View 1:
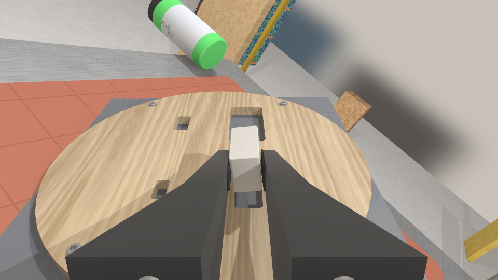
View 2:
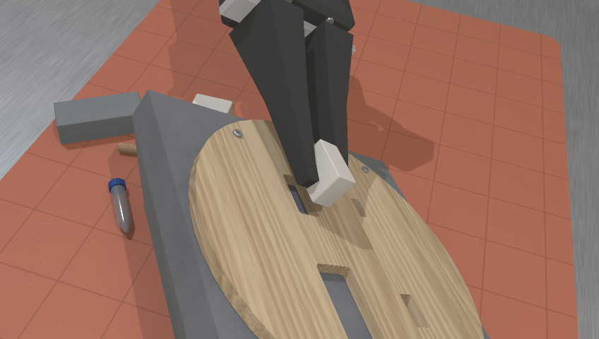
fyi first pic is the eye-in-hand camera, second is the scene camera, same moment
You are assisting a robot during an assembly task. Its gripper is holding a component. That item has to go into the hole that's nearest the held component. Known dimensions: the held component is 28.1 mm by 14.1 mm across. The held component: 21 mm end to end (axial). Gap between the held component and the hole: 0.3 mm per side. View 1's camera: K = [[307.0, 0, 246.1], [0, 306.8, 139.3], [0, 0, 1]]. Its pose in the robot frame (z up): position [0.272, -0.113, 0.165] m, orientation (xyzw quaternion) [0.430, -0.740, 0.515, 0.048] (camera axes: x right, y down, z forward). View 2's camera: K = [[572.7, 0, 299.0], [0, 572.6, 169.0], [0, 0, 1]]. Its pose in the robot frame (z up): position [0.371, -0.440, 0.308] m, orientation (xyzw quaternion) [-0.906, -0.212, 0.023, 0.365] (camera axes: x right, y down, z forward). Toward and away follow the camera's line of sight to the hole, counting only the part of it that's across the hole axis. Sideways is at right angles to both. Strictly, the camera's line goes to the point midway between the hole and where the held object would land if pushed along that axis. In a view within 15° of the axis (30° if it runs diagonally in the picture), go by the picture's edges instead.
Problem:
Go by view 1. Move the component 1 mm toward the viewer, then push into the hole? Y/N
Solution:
No. Tilt the component's back end 6 deg to the right, pivoting on its leading end. Then make that move, and push it straight in.

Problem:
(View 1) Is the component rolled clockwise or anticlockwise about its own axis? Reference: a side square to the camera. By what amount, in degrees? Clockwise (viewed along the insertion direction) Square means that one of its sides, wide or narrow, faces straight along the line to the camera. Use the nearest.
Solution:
Clockwise, 4 deg
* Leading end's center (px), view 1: [248, 173]
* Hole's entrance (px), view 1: [248, 188]
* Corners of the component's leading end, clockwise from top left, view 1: [235, 158], [260, 156], [262, 191], [234, 193]
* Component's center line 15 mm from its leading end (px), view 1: [245, 150]
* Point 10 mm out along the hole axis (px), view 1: [248, 174]
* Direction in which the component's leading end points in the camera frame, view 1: [0.10, 0.83, 0.55]
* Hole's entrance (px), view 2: [301, 195]
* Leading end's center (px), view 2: [311, 185]
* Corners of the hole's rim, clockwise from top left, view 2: [282, 173], [301, 178], [320, 217], [300, 213]
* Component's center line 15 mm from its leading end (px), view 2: [330, 167]
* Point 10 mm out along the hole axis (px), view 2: [311, 183]
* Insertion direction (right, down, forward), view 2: [-0.58, 0.67, 0.47]
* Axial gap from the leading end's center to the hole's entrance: 9 mm
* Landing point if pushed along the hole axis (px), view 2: [301, 196]
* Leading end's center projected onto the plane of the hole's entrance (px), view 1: [248, 186]
